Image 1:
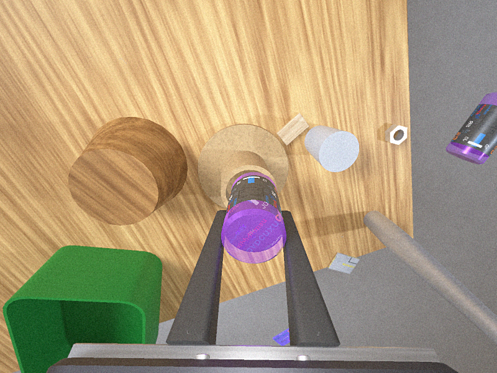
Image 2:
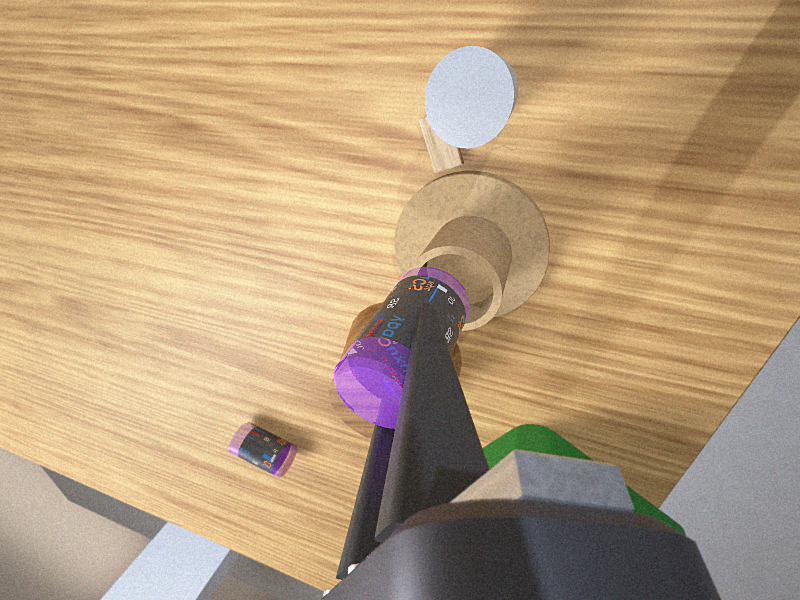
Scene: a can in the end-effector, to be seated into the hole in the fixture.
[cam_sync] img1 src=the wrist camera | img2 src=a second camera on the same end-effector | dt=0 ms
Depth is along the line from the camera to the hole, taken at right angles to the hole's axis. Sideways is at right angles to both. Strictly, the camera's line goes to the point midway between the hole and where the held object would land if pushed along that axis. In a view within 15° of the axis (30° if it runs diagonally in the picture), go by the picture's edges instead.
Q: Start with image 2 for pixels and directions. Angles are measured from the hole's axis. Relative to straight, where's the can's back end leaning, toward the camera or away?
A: It's leaning away from the camera.

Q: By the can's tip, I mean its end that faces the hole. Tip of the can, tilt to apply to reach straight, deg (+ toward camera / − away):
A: -7°

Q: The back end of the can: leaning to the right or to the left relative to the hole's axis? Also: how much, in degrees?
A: Left, 1°

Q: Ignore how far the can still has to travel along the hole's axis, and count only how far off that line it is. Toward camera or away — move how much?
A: 2 mm away from the camera.

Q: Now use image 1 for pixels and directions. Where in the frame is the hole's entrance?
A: (249, 192)

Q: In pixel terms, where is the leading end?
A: (253, 192)

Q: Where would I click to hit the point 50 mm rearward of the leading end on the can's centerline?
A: (253, 231)

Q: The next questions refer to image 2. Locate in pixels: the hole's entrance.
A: (453, 291)

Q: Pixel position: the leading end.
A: (434, 297)

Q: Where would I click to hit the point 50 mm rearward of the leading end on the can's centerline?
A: (384, 381)

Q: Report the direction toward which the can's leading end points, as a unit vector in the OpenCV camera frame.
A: [0.38, -0.59, 0.71]

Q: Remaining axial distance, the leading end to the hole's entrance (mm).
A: 15 mm

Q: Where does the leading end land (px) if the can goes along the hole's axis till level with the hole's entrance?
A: (443, 281)

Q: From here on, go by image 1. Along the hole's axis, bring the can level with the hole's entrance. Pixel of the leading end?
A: (251, 184)

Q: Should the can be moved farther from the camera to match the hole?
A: Yes

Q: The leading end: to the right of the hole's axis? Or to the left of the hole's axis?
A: Right

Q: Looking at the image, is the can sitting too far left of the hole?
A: No
